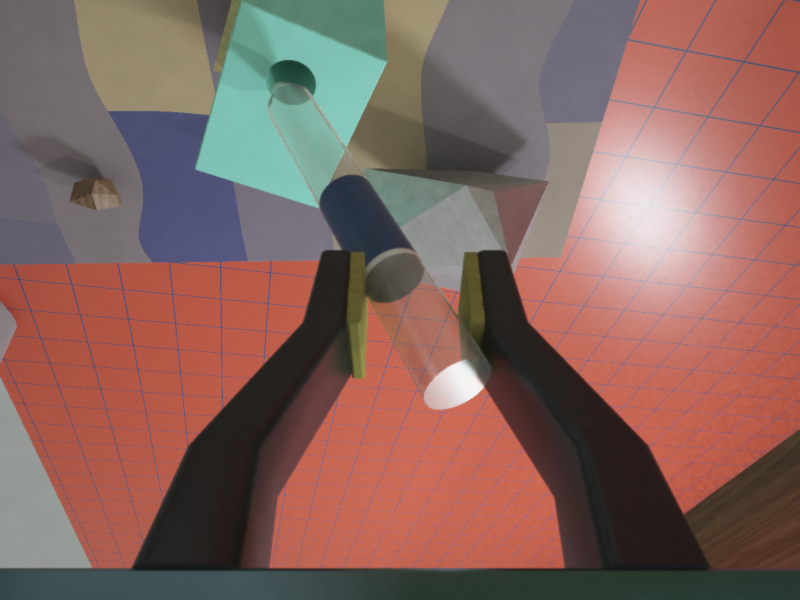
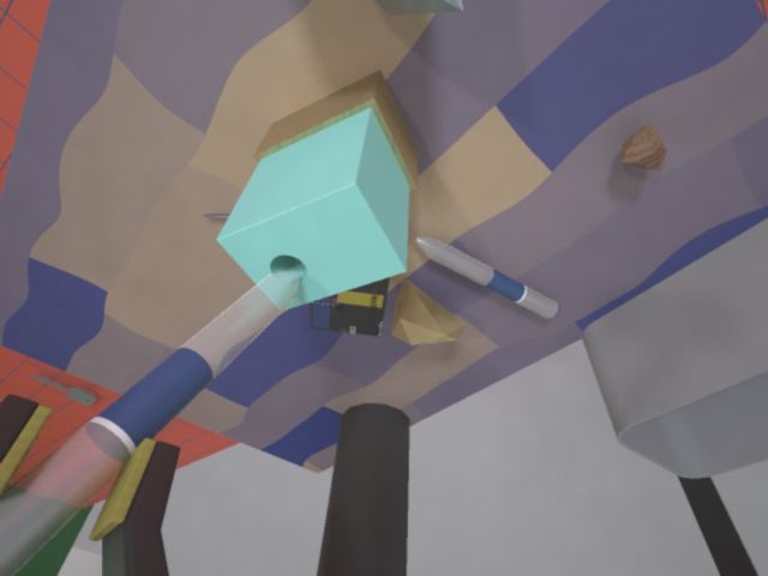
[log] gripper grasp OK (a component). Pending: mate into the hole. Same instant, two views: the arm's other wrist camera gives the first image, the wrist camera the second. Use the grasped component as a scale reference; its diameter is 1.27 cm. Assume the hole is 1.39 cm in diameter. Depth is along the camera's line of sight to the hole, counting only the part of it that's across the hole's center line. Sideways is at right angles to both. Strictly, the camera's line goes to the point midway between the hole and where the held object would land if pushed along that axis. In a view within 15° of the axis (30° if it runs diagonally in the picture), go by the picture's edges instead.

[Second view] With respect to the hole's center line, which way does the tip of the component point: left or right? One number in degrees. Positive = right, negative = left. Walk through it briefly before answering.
Tip at [296, 273]
50 mm back along its center line: [205, 355]
If it were straight, that would be at [261, 386]
The difference has a component of 62.8 px left
At about 3.58 px/mm, that's 62.8 / 3.58 = 17.5 mm
Its back end leans asin(17.5 / 50) = 20° that way, so its tip points right
=> 20

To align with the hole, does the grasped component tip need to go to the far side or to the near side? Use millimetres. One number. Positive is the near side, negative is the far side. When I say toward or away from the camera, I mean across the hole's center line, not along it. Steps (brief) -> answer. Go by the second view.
The second view: tip at [296, 273], hole at [288, 269]
The first view: tip at [279, 87], hole at [291, 83]
Let g be the gap along the axis, d the offset away from the second view's camera, and s the offset to the right in the second view
s ≈ 3.4 mm
In the second view it looks 0.7 mm out along the axis: 0.69 g + 0.72 d - 0.01 s = 0.7
In the first view it looks 1.7 mm out along the axis: 0.51 g - 0.73 d + 0.46 s = 1.7
Solving: g = 0.7 mm, d = 0.3 mm
=> 0.3

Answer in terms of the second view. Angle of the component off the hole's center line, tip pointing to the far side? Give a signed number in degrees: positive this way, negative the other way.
4
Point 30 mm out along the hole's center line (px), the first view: [282, 148]
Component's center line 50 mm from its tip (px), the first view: [339, 186]
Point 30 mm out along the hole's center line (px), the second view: [268, 329]
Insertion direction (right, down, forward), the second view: [0.06, -0.69, 0.73]
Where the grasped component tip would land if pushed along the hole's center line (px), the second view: [296, 272]
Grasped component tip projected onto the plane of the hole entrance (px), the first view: [279, 86]

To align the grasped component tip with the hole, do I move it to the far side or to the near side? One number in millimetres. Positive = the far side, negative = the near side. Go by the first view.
-1.6

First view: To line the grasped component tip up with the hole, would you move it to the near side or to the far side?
Near side
